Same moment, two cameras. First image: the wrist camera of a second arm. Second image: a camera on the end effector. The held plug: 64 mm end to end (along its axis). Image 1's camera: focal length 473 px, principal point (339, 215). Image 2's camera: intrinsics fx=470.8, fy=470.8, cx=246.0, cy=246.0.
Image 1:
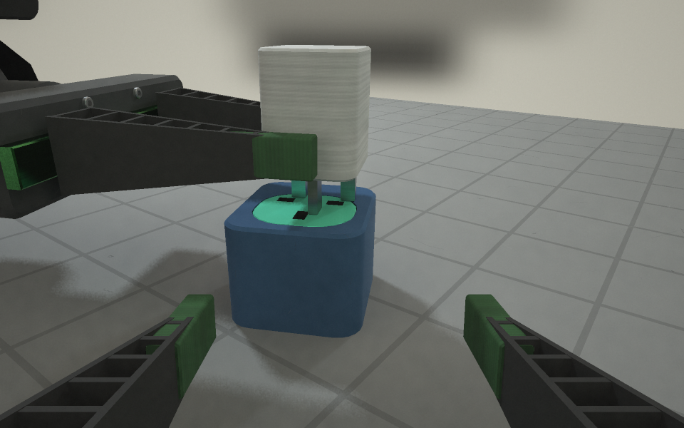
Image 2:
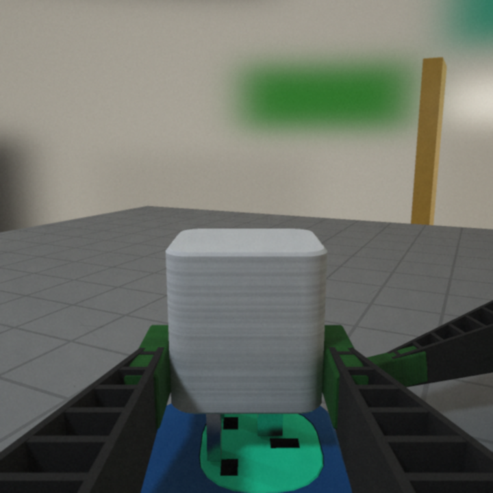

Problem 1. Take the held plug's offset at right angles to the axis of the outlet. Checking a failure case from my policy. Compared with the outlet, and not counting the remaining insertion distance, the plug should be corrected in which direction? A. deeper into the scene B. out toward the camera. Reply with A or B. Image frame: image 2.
B
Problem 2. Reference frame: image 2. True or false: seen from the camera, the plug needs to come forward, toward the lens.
True
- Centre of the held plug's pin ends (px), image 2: (246, 433)
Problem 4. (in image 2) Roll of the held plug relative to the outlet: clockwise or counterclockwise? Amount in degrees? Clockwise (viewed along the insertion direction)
Clockwise, 1 degree
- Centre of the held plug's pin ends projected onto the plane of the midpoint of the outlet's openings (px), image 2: (246, 433)
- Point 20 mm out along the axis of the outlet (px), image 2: (261, 384)
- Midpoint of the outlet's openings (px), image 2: (260, 443)
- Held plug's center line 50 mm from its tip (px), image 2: (246, 284)
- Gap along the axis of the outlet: 0.1 mm
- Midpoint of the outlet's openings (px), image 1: (305, 208)
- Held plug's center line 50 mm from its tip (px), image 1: (318, 84)
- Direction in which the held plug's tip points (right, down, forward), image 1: [-0.01, 0.93, 0.36]
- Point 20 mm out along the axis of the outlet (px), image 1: (304, 162)
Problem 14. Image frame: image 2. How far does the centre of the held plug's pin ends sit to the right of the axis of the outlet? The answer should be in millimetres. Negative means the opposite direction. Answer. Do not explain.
-4.5
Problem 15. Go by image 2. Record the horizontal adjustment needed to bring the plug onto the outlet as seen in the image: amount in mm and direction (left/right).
4.5 mm right
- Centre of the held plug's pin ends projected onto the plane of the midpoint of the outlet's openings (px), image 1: (319, 206)
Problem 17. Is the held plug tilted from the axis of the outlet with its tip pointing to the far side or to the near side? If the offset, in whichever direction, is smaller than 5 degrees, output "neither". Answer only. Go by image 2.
neither
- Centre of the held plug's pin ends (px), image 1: (319, 205)
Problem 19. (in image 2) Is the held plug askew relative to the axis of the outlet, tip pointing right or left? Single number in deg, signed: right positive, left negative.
0
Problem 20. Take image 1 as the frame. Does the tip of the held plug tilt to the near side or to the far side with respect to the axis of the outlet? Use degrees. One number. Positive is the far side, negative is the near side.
0
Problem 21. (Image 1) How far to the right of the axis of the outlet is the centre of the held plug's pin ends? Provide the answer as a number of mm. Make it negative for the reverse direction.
5.8
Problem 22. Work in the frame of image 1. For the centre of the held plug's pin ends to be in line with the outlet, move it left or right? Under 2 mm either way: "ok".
Left
